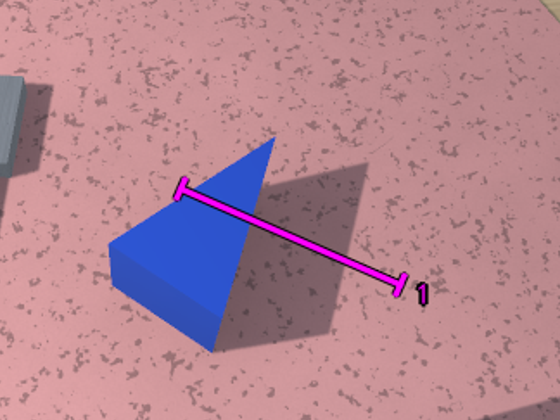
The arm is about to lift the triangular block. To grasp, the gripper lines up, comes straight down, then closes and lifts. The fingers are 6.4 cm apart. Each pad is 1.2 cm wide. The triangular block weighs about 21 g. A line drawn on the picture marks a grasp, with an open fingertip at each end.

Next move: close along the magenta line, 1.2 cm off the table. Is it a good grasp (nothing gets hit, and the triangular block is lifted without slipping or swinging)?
Yes
